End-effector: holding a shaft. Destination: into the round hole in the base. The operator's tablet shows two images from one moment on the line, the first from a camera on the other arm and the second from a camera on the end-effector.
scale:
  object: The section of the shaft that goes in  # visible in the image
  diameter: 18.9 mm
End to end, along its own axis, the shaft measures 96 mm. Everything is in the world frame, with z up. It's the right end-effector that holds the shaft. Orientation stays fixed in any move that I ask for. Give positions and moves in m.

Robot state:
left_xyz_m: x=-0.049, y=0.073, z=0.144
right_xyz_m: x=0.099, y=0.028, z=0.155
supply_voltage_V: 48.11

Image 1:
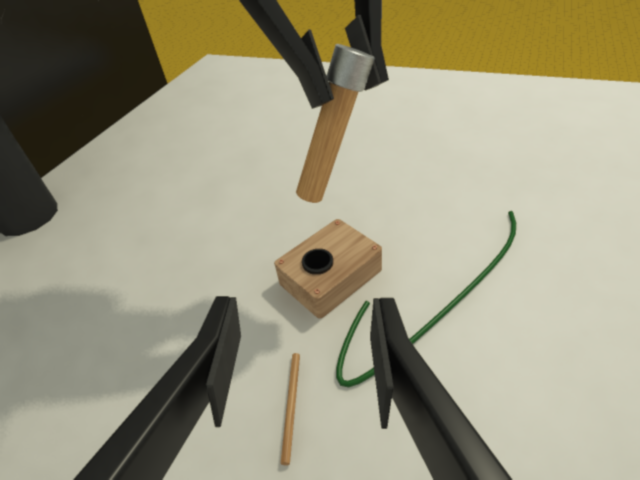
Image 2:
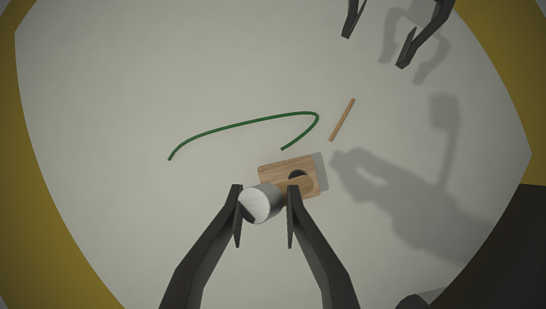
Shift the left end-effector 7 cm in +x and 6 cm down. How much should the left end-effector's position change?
x=0.070, y=0.000, z=-0.060
